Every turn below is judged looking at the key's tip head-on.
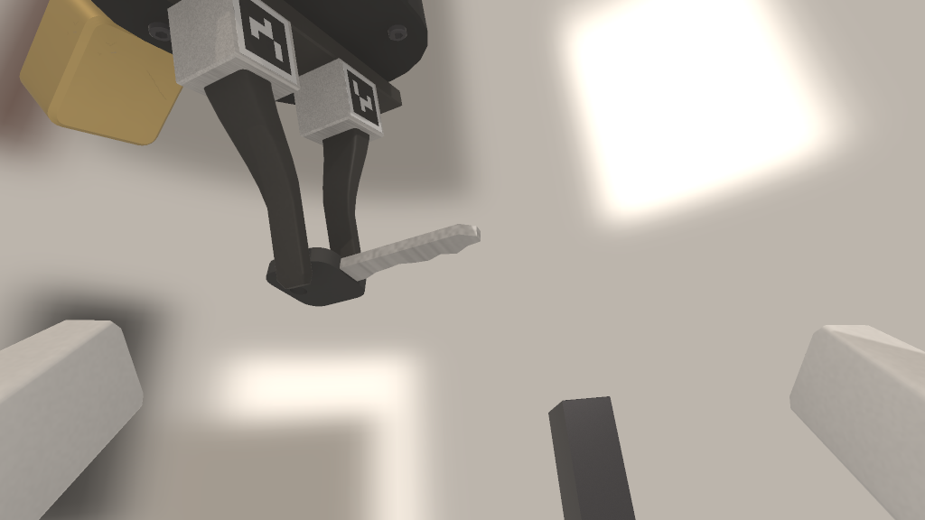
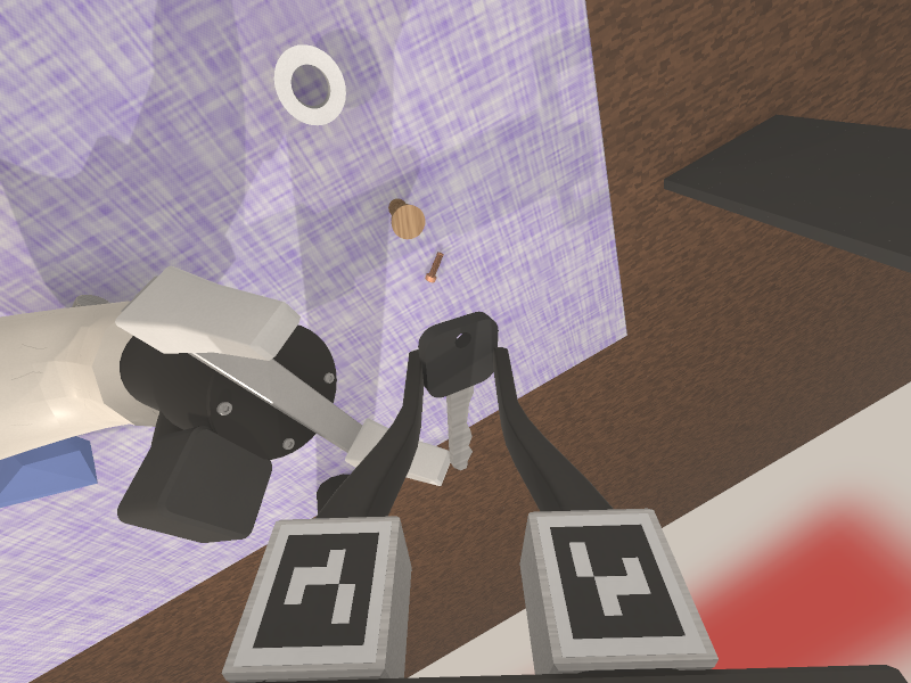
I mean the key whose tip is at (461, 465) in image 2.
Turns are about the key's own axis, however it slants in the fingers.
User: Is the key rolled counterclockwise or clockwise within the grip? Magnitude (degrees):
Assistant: 28° clockwise
